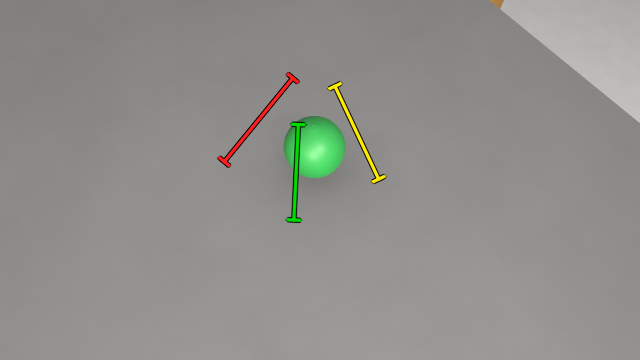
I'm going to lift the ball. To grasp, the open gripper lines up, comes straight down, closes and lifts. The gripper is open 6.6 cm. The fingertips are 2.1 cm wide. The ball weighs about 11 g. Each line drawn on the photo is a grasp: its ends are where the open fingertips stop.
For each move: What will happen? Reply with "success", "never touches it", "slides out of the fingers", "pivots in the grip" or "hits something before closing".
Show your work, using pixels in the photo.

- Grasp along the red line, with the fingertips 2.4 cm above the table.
Open fingertips: (224, 161) and (292, 78)
Way in: clear.
Between the pads: nothing. They close 0.7 cm to the side of it.
Answer: never touches it
